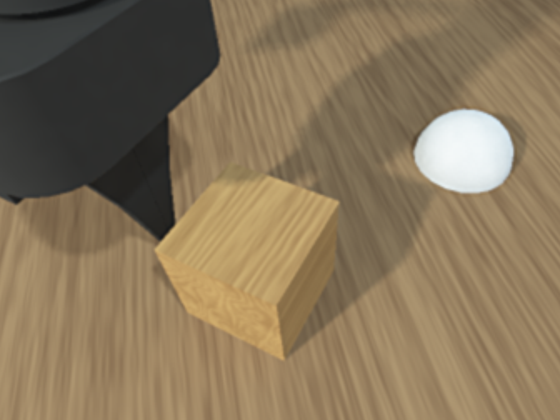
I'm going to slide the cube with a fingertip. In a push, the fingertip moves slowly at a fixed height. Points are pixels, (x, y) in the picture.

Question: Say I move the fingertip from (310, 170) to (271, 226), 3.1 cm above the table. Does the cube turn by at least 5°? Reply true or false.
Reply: false
